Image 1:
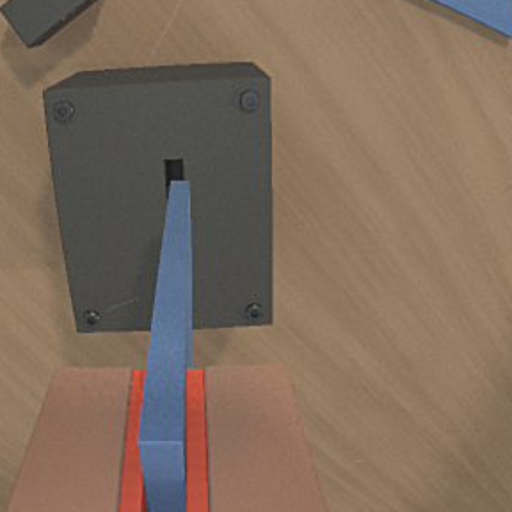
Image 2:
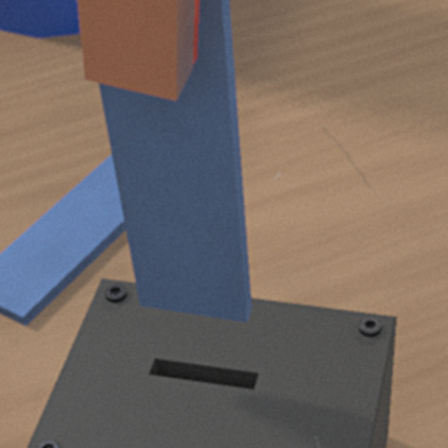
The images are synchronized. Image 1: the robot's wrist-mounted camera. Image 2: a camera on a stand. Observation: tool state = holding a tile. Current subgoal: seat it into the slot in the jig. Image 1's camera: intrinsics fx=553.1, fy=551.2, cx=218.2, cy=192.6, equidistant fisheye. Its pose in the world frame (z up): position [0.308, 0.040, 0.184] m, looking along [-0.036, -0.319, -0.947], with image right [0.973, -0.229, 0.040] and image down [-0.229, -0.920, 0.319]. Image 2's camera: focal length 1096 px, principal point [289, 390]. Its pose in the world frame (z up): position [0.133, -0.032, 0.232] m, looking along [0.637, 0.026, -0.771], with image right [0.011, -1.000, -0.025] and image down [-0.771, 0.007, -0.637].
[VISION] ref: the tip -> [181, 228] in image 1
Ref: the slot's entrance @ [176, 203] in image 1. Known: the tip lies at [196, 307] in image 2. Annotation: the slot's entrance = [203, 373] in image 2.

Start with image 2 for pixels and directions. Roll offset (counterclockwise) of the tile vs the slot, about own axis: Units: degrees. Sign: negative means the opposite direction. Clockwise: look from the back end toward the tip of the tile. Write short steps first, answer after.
Across its tip, its midline runs from [143, 299] to [249, 316]
Matched to the slot, that would run from [142, 300] to [250, 315]
So it's rolled about 2° clockwise
Final answer: -2
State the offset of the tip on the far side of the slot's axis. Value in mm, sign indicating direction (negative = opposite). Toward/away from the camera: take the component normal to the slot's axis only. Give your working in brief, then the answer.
Image 2: tip at [196, 307], slot at [203, 373]
Image 1: tip at [181, 228], slot at [176, 203]
Let g be the gap along the axis, d the offset away from image 2's camera, and s the offset to the right in image 2
s ≈ 0.2 mm
In image 2 it looks 14.0 mm out along the axis: 0.65 g + 0.76 d = 14.0
In image 1 it looks 1.8 mm across the axis (right is positive): 0.87 d + 0.48 s = 1.8
Solving: g = 19.2 mm, d = 2.0 mm
Final answer: 2.0
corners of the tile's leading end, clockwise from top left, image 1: [170, 180], [189, 180], [192, 273], [175, 273]
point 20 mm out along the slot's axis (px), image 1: [173, 232]
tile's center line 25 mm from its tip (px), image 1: [179, 278]
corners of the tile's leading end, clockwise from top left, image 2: [146, 292], [252, 309], [247, 323], [140, 306]
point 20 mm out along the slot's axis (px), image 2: [195, 311]
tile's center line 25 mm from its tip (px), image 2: [184, 218]
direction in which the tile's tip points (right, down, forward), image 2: [0.03, 0.64, 0.77]
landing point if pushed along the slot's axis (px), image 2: [203, 367]
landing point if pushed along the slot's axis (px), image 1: [183, 201]
